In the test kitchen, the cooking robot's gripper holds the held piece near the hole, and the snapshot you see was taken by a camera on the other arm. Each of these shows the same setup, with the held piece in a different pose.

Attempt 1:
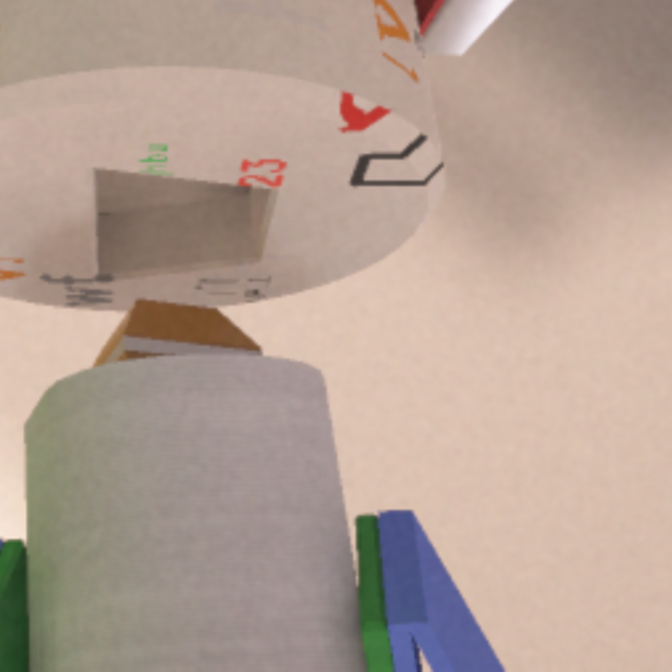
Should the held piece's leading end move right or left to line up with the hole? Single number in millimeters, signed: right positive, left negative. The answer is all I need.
+2.4

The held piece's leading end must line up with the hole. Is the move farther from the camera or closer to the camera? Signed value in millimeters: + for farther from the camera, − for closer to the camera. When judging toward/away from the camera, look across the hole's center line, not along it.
-1.3

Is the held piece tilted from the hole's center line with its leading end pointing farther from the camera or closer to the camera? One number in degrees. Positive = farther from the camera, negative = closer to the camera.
0

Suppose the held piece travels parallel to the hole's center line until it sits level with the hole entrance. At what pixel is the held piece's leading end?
(157, 235)

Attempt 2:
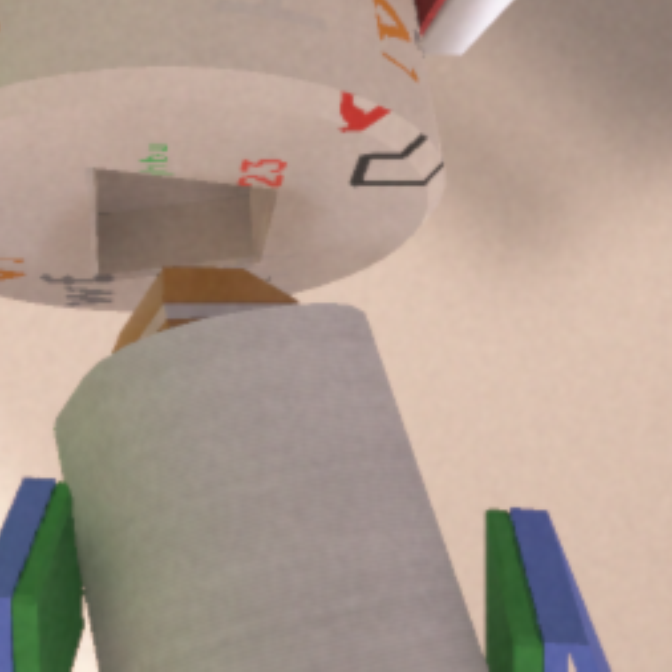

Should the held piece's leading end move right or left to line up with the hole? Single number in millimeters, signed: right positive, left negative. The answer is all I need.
-0.2

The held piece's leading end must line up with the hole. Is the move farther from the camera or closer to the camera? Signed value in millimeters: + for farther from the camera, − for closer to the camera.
+6.4

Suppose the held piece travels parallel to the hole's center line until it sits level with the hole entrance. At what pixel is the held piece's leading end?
(179, 206)

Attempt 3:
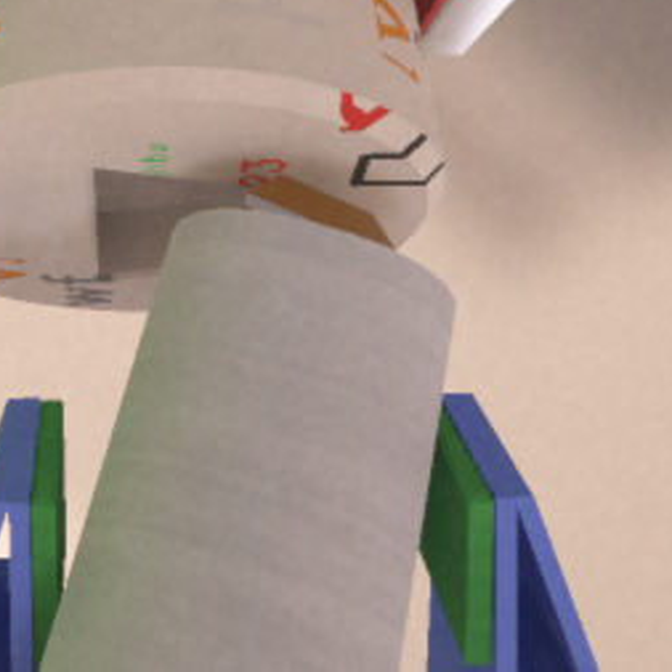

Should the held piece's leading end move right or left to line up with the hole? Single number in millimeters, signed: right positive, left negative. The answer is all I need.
-14.8

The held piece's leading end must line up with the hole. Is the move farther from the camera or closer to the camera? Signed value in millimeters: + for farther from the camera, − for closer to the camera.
+4.4

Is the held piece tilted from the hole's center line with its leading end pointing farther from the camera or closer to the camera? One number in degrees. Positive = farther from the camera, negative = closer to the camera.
+3

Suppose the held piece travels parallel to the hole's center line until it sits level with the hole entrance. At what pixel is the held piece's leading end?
(318, 206)

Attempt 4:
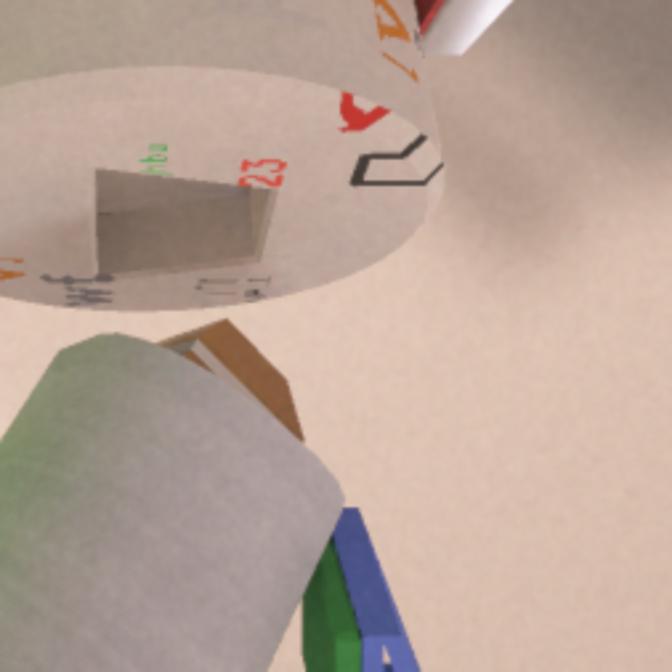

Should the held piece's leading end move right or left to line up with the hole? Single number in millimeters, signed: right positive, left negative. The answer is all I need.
-4.4

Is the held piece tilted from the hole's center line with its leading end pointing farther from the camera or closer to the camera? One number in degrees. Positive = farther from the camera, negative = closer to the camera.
+6

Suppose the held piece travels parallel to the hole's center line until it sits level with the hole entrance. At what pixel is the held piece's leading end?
(219, 228)

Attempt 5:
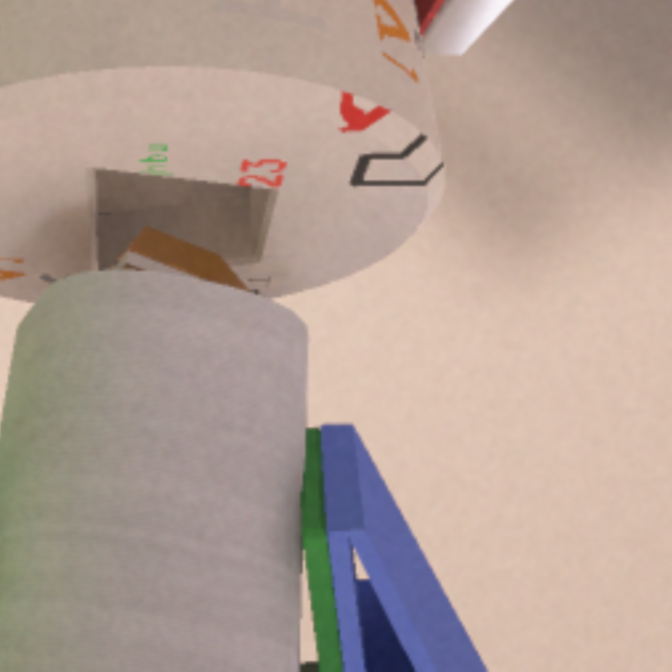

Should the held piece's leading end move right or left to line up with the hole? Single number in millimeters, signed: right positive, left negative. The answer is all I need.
+1.9

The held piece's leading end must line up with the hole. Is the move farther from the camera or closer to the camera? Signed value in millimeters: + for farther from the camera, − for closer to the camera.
-3.0

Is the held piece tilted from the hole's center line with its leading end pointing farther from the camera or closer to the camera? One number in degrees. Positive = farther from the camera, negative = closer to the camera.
+2

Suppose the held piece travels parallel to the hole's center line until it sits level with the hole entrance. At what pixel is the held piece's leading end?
(162, 240)

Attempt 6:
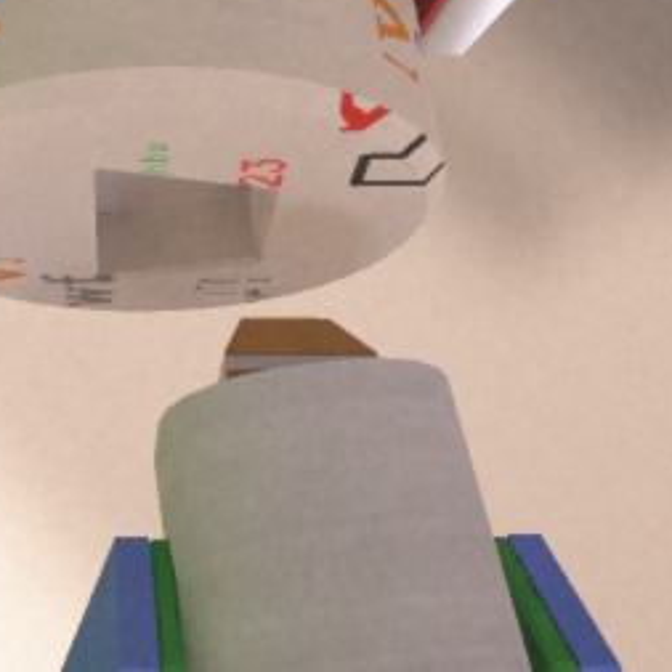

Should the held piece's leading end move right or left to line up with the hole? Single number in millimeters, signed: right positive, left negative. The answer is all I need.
-9.5

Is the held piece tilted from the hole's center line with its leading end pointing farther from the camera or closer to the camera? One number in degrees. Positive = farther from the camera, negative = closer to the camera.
+3

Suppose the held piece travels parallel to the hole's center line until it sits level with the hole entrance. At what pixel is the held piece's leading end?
(267, 226)

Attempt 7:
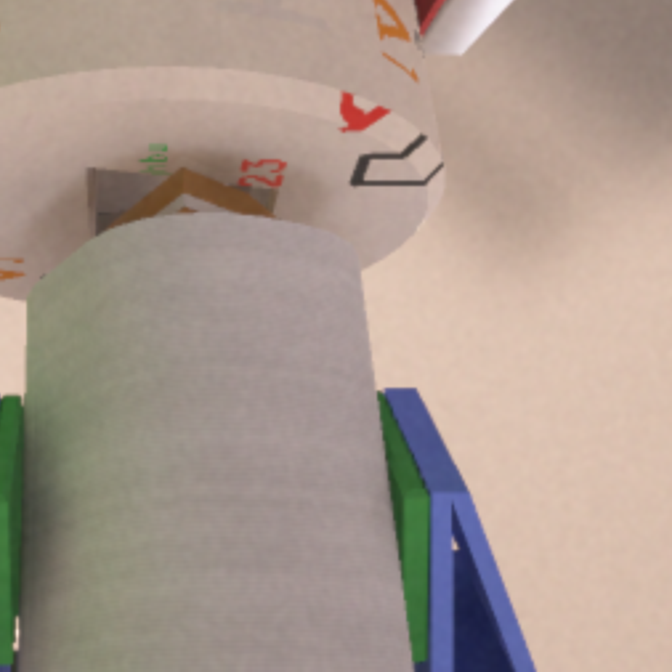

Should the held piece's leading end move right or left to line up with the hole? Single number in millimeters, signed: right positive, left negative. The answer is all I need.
-0.5

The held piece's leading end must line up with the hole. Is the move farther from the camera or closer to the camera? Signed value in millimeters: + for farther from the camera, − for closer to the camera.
+7.3

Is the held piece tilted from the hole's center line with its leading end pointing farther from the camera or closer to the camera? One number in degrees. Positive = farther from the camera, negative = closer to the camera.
0

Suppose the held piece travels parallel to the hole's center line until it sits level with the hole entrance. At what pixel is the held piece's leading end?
(182, 203)

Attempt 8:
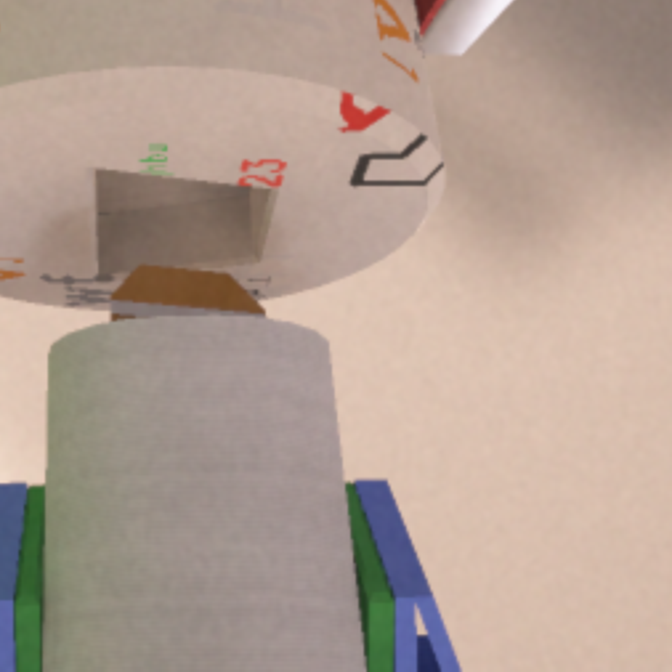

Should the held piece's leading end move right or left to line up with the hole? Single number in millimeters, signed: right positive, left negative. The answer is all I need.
0.0

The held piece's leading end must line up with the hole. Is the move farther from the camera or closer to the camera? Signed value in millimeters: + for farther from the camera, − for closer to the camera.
0.0

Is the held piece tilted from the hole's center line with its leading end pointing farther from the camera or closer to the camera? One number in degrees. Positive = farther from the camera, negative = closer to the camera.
0

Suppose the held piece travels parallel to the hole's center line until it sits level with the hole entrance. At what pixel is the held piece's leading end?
(179, 229)
